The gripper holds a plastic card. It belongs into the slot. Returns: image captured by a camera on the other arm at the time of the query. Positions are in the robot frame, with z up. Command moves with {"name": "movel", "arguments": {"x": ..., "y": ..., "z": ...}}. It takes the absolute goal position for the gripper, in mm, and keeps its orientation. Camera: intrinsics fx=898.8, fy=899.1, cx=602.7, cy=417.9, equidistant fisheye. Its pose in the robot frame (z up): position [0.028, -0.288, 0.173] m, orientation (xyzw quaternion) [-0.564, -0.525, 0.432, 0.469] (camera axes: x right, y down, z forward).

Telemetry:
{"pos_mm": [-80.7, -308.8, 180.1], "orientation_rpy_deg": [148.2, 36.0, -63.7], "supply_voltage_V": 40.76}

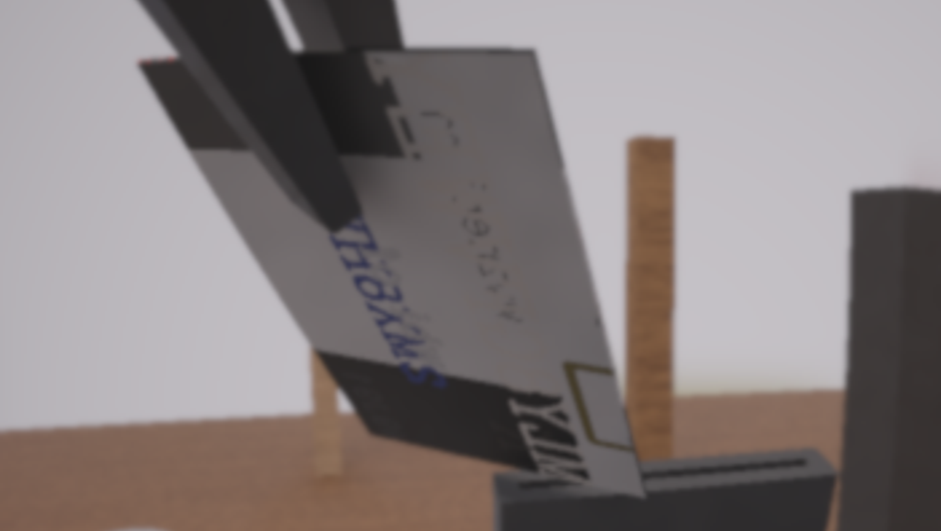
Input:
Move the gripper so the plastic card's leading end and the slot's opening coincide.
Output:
{"name": "movel", "arguments": {"x": -83.4, "y": -278.0, "z": 177.1}}
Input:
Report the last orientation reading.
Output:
[148.2, 36.0, -63.7]
